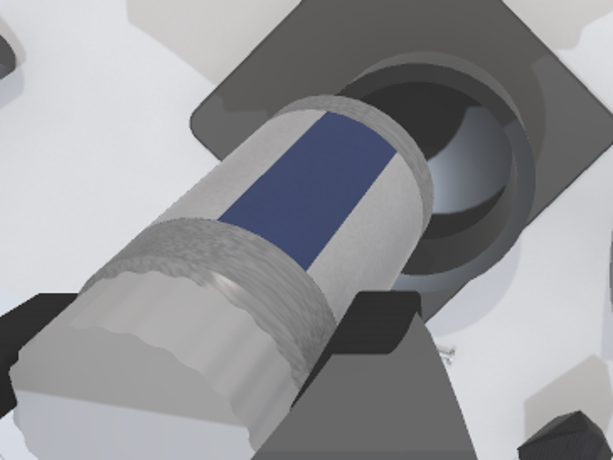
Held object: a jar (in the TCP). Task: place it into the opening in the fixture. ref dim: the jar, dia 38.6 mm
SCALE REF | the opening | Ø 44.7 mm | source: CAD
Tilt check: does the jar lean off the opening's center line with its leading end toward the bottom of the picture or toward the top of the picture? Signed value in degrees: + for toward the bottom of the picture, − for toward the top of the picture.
-15
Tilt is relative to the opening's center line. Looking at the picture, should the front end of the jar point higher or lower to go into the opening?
lower
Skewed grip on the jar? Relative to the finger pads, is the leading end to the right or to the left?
right
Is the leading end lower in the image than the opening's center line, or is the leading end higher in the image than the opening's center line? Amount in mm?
4.4 mm higher
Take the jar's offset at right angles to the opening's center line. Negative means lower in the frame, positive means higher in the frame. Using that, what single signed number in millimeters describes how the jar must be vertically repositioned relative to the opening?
-4.4 mm
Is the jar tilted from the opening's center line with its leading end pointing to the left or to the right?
right
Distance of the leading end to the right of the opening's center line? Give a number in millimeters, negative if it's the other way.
-13.5
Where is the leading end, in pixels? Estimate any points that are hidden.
[347, 177]
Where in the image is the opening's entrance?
[418, 180]
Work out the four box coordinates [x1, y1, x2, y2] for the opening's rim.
[319, 82, 516, 274]
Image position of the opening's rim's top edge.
[416, 81]
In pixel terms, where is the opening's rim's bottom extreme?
[420, 275]
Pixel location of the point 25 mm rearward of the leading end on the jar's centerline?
[293, 243]
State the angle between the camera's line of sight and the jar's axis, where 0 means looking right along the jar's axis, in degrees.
37
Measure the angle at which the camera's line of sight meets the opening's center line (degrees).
14
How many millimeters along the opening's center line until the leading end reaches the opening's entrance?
Hard to tell from nearly end-on: probably 4 to 24 mm. A side view would help.
